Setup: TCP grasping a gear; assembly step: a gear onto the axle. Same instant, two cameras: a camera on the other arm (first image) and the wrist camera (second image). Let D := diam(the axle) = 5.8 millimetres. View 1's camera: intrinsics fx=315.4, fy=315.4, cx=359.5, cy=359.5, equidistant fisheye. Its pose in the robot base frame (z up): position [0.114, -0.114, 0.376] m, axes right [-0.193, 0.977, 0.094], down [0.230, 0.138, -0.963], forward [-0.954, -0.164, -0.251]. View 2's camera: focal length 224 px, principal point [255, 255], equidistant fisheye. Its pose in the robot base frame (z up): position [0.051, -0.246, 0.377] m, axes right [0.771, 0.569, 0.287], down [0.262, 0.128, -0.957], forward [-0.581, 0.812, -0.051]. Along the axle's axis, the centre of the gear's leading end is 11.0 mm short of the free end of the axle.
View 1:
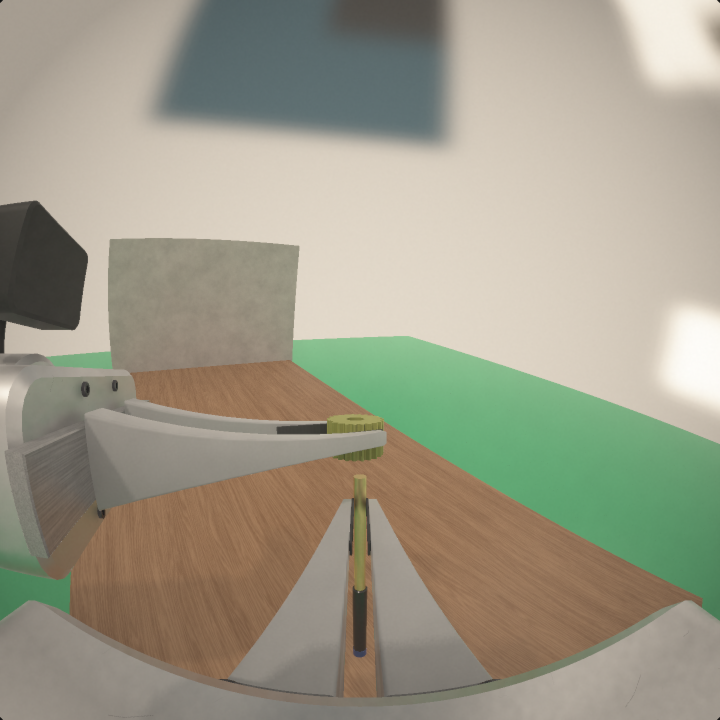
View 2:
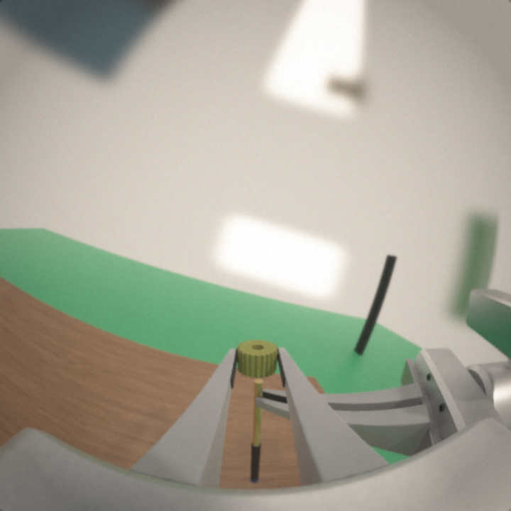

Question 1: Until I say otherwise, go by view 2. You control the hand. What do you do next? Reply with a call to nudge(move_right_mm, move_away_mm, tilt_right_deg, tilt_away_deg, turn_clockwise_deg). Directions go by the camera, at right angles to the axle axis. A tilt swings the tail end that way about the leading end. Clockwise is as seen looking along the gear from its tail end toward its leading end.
nudge(1.5, 1.6, 0, -1, 0)
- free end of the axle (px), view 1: [360, 476]
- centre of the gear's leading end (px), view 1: [355, 452]
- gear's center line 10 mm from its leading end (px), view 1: [355, 431]
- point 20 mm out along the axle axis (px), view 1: [360, 433]
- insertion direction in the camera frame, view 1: [0.00, 1.00, 0.00]
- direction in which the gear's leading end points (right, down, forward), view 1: [-0.01, 1.00, 0.00]
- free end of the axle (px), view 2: [258, 381]
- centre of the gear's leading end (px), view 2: [256, 368]
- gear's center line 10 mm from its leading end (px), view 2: [257, 355]
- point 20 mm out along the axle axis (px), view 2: [259, 355]
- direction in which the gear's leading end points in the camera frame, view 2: [-0.03, 1.00, 0.02]
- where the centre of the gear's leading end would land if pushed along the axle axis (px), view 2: [256, 382]
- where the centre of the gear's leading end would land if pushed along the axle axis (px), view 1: [355, 475]
